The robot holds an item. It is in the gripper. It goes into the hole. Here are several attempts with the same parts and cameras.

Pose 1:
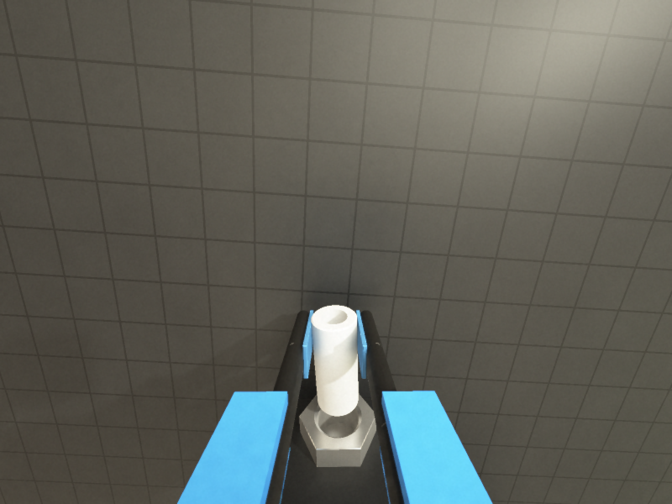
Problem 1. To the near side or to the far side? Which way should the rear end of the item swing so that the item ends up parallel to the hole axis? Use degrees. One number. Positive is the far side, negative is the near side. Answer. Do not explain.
+3.4
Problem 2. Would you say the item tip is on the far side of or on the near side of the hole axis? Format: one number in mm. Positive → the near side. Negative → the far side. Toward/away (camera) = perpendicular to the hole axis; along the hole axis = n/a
-4
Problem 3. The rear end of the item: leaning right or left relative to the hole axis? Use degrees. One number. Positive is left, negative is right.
+1.3

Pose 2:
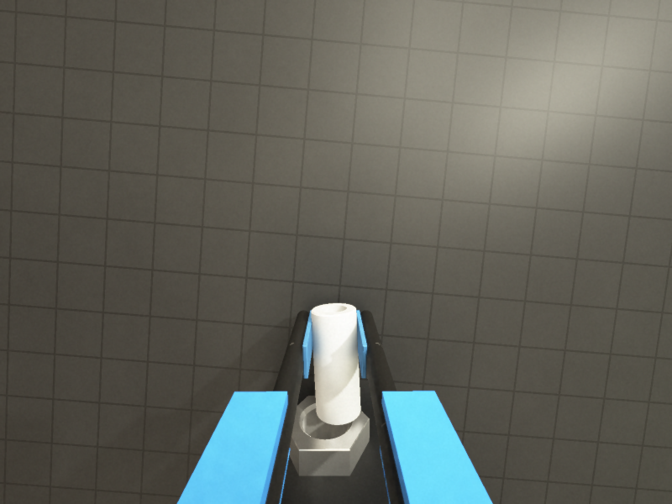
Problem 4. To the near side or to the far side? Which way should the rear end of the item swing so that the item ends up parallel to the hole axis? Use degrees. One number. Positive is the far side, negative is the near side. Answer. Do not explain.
-0.4
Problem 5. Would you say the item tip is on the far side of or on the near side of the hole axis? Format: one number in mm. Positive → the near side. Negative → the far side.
-6
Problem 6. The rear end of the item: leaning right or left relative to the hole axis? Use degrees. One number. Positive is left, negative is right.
+2.8
